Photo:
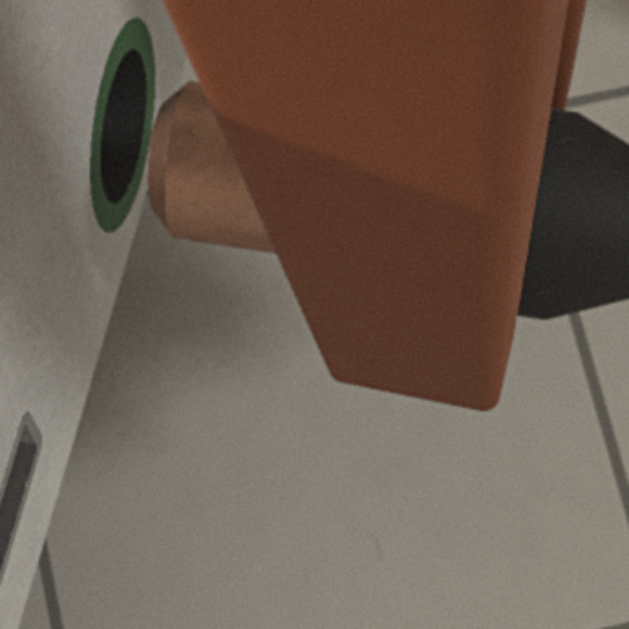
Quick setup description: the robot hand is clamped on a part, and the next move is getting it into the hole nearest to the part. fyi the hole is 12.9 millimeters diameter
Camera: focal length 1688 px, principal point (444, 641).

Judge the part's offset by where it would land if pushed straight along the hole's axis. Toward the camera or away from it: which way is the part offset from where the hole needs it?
Toward
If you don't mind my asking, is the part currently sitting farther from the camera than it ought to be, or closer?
closer
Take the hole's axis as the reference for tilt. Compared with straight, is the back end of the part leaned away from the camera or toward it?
Away from the camera
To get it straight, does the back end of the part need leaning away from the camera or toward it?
Toward the camera
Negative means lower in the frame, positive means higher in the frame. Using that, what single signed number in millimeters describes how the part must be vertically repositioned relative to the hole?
+1.8 mm
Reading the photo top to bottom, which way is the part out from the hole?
Toward the bottom
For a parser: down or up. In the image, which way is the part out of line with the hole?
down
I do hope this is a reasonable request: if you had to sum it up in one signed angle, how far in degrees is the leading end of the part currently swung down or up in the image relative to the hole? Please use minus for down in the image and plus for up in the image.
-3°
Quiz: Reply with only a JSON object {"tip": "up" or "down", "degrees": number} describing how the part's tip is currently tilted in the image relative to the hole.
{"tip": "down", "degrees": 3}
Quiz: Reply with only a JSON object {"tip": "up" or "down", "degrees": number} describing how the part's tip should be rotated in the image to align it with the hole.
{"tip": "up", "degrees": 3}
